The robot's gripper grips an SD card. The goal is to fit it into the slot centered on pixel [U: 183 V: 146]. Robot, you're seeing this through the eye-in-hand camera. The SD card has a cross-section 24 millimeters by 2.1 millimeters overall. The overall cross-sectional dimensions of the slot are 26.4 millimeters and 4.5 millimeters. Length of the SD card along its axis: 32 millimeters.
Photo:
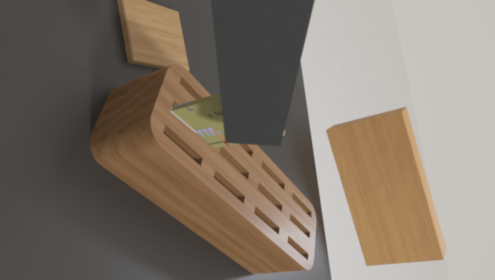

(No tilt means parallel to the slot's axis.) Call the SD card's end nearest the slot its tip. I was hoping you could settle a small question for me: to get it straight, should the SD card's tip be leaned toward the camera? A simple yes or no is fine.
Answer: Yes
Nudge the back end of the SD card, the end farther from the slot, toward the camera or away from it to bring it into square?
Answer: Away from it
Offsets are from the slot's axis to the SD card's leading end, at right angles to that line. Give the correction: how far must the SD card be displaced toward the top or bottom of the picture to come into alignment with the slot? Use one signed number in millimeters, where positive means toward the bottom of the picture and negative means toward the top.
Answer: +5.7 mm
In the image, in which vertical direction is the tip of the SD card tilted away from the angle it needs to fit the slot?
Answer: Up
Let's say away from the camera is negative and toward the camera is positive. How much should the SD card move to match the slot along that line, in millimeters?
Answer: -25.6 mm
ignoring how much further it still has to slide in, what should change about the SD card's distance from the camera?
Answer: make it farther
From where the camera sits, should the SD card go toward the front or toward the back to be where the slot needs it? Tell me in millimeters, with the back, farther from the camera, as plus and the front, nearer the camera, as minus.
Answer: +25.6 mm
